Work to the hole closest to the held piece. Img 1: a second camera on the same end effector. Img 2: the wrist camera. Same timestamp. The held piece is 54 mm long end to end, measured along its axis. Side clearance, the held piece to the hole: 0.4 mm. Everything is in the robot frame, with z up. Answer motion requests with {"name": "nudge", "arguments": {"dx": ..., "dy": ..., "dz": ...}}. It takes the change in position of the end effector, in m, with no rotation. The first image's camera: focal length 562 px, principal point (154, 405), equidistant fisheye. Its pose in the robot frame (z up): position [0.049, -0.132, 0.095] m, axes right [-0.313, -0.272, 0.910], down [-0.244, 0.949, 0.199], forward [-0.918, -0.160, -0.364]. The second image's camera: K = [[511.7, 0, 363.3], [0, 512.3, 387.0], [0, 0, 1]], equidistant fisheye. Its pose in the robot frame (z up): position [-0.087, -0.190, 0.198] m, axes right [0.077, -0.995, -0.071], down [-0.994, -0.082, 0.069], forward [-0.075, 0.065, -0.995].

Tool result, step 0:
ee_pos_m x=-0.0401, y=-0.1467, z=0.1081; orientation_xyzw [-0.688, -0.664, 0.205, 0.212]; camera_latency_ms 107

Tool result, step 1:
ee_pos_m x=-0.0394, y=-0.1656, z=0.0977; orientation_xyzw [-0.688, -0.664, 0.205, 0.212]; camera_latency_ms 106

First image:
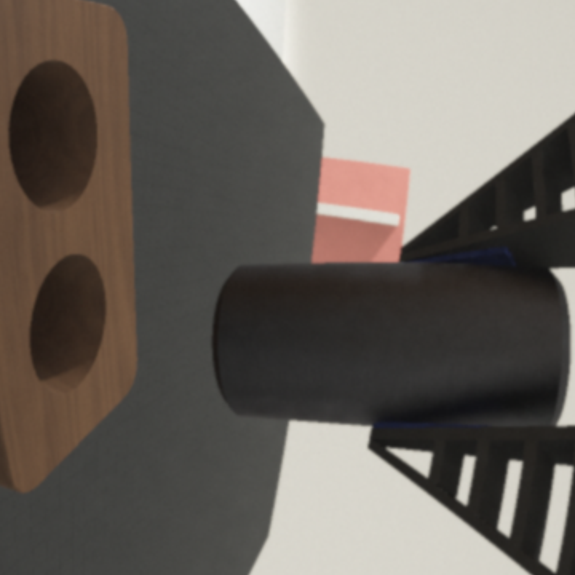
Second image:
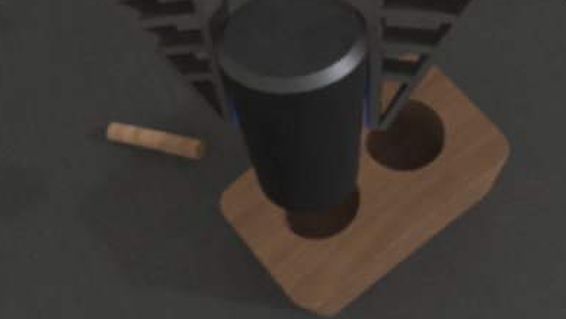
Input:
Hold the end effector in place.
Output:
{"name": "nudge", "arguments": {"dx": 0.0000, "dy": 0.0000, "dz": 0.0000}}
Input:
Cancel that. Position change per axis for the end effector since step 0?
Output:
x=0.0007, y=-0.0189, z=-0.0104
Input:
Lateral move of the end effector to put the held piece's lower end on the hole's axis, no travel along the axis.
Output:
{"name": "nudge", "arguments": {"dx": 0.0017, "dy": 0.0026, "dz": 0.0000}}
